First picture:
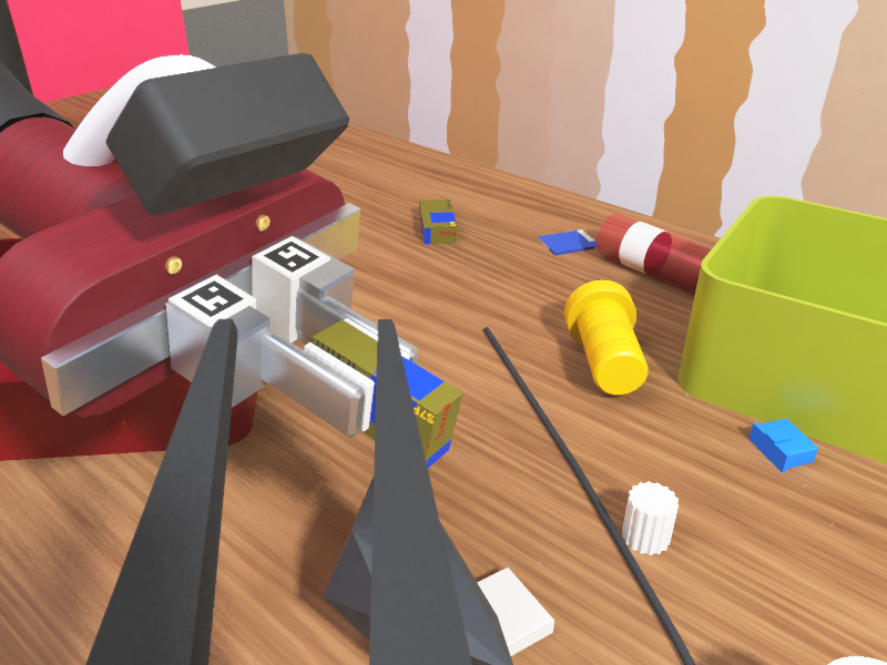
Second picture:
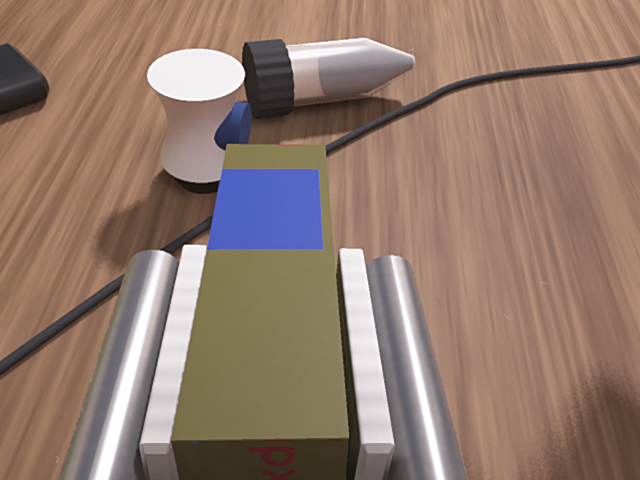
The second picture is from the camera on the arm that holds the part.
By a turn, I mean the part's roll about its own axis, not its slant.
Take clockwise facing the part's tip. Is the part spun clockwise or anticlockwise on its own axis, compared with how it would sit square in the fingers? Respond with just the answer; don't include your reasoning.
Clockwise
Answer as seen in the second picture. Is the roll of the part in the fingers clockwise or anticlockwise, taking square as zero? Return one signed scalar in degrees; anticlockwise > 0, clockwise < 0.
+3
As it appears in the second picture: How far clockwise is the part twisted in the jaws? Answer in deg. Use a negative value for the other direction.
-3
